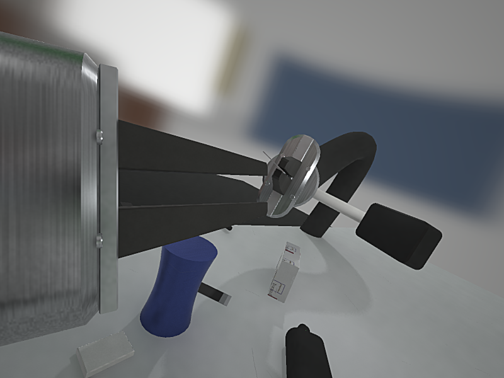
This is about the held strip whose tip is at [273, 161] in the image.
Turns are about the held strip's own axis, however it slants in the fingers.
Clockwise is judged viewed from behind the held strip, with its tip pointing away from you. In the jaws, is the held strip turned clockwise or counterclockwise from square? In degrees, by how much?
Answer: counterclockwise, 17°
